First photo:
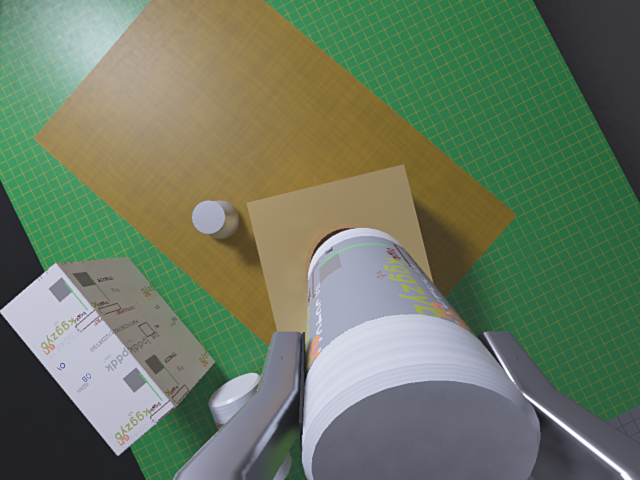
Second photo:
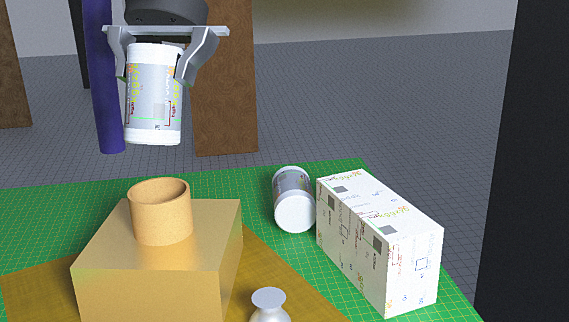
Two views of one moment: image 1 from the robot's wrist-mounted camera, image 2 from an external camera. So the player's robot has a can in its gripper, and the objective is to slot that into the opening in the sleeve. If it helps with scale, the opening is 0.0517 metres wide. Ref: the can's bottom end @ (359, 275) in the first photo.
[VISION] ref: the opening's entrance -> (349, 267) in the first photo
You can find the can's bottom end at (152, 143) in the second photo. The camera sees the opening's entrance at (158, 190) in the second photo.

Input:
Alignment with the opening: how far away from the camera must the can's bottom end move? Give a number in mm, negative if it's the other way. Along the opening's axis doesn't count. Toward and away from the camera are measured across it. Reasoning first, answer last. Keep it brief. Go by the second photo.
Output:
Leading end at (152, 143), opening at (158, 190)
Gap along the axis ≈ 47.7 mm
Pushed straight in, it lands at (158, 190)
Its miss has a component of 0.2 px closer to the camera
Scale that way ≈ 0.46 px/mm
Offset = 0.2 / 0.46 = 0.4 mm
Answer: 0.4
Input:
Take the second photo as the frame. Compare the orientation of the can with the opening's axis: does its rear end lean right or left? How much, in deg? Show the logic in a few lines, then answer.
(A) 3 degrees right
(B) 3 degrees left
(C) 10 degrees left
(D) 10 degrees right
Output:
Leading end at (152, 143)
50 mm back along its center line: (154, 87)
If it were straight, that would be at (145, 89)
The difference has a component of 9.8 px right
At about 1.17 px/mm, that's 9.8 / 1.17 = 8.4 mm
Its rear end leans asin(8.4 / 50) = 10° that way, so its leading end points left
Answer: D
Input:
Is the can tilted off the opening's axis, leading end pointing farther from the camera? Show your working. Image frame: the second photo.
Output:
If it were straight, the can would be seen about 69° from end-on
It's seen about 87° from end-on
Its rear end leans 87 - 69 = 18° farther from the camera, so its leading end points closer to the camera
Answer: no
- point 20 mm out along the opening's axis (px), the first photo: (352, 270)
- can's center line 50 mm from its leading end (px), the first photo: (382, 345)
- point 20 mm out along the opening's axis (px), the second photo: (156, 170)
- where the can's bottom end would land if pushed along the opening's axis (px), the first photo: (349, 266)
